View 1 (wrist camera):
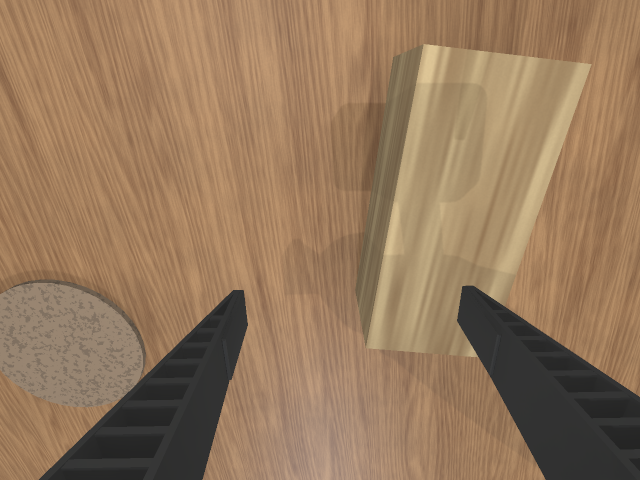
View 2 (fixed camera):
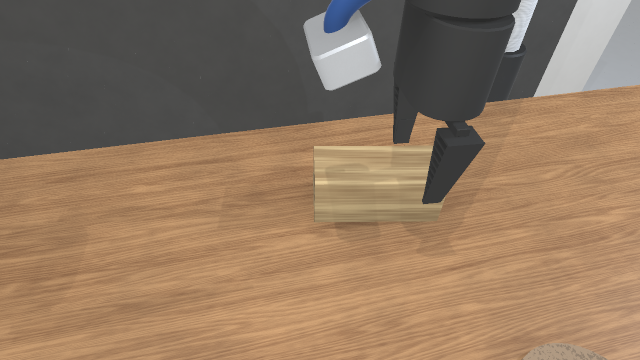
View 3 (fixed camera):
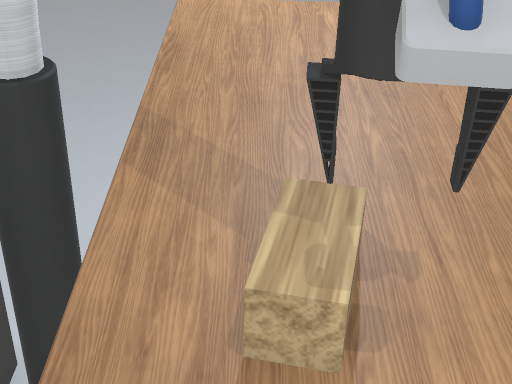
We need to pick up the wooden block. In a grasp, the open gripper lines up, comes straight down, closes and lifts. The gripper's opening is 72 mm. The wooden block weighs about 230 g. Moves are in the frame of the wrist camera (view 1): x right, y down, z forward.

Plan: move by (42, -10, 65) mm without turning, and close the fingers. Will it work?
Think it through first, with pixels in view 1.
Open fingertips: (352, 264) and (491, 261)
Their height above the table: 20 mm
Way in: clear.
The fingers overlap it by 32 mm from their tips.
Width at the pads: 59 mm
Once gripped, the pads press on it about 5° from head-on.
Weight: about 230 g
Center of mass: (440, 208), 32 mm horizontally from the middle of where it's gripped
The pads can hold that.
Answer: Yes

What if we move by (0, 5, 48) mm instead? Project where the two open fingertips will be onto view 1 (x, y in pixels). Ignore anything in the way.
(267, 298) and (419, 295)

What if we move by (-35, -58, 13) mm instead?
(158, 147) and (351, 143)

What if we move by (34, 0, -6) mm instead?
(347, 311) and (572, 307)

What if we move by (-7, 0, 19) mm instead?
(237, 298) and (421, 294)
